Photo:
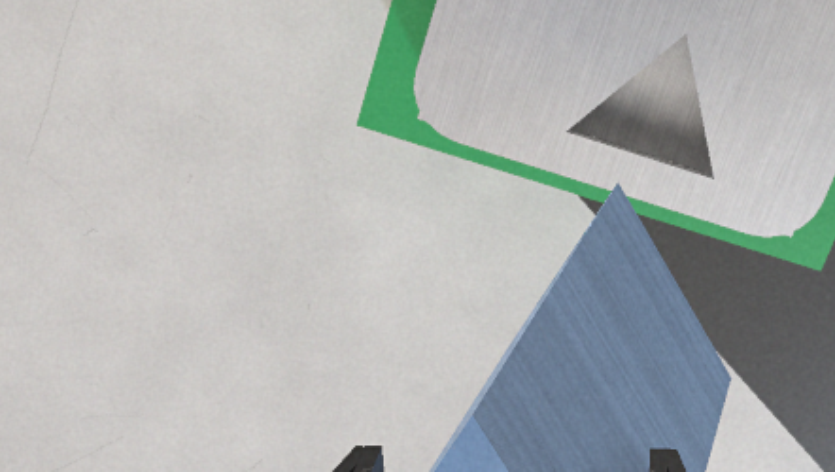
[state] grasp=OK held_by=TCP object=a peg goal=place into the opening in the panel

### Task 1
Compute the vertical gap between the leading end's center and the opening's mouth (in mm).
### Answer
87.6 mm

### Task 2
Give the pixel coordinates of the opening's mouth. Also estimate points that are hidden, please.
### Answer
(655, 116)

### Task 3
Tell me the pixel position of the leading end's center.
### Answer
(618, 303)

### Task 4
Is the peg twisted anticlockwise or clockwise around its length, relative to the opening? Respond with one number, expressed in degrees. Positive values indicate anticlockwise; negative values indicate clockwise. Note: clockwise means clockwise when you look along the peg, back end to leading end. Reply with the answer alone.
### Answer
18

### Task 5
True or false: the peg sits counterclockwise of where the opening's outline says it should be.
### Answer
True.

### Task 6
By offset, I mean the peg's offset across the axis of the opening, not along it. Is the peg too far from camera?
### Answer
No

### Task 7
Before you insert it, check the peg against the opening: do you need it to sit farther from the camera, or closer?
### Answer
Farther

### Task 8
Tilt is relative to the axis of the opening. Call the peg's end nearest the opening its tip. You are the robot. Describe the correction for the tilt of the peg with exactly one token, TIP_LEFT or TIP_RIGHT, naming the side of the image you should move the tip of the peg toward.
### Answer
TIP_LEFT

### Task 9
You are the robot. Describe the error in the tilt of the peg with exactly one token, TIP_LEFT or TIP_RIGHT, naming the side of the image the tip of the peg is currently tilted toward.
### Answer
TIP_RIGHT

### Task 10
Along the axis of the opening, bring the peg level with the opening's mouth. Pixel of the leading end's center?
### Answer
(637, 111)

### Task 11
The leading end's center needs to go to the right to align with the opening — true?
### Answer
Yes

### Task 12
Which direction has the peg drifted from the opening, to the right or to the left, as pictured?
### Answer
It has drifted to the left.

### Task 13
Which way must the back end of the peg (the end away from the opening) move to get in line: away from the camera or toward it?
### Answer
Toward it
